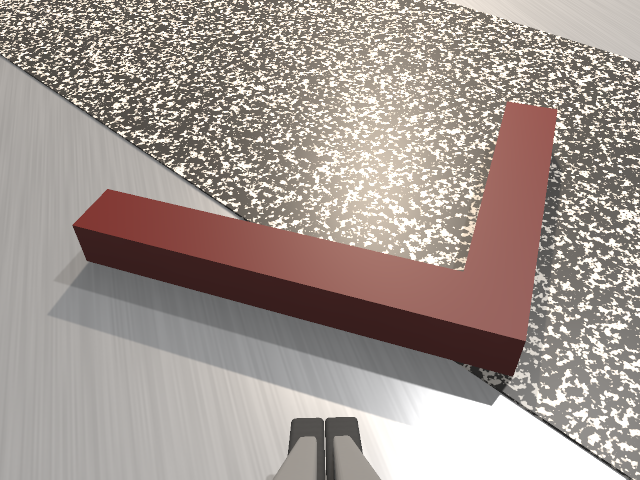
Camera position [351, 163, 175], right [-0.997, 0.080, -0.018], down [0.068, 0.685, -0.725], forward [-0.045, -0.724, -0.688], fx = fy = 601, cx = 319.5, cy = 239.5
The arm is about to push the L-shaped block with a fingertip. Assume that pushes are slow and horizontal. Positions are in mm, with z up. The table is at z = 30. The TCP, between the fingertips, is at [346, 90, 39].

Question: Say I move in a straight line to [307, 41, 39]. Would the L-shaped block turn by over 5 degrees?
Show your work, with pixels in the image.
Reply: The push goes from [324, 439] to [436, 279].
In the image, it goes mostly up.
The center of mass is at [388, 239].
The push's line passes right of the center of mass.
Pushing up, right of the center of mass, turns it counterclockwise.
Answer: Yes
